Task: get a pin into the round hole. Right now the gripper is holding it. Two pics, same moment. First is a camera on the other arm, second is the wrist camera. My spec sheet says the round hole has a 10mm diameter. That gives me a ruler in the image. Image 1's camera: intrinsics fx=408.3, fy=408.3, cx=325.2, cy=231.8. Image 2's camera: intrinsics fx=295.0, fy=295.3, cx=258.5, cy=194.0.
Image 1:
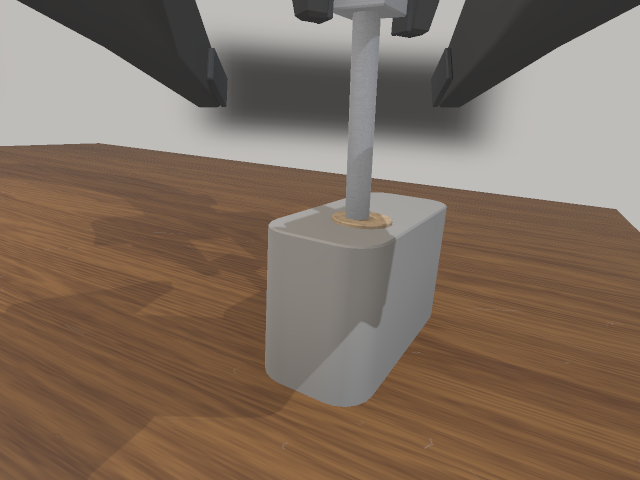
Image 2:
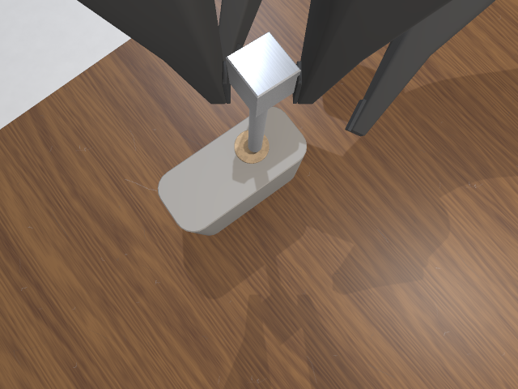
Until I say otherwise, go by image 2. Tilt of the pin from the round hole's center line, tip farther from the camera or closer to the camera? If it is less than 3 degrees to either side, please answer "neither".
neither

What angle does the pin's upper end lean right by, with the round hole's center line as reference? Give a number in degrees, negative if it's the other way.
3

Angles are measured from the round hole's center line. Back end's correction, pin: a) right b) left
b
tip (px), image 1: (357, 216)
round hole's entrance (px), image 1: (362, 217)
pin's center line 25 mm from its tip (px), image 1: (360, 144)
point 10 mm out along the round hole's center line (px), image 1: (364, 189)
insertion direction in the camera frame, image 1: [-0.06, 0.96, 0.27]
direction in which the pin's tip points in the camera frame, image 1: [-0.02, 0.95, 0.32]
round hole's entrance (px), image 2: (251, 145)
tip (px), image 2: (254, 145)
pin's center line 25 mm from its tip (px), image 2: (256, 128)
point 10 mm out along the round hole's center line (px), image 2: (251, 140)
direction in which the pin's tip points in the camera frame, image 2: [-0.05, 0.20, 0.98]
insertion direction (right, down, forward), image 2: [0.01, 0.17, 0.98]
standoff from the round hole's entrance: 0.4 mm
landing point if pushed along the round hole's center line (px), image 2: (254, 145)
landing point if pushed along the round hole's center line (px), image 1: (357, 217)

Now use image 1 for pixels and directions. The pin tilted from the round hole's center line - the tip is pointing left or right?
right

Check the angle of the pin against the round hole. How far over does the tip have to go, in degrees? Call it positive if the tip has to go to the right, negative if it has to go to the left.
-2°
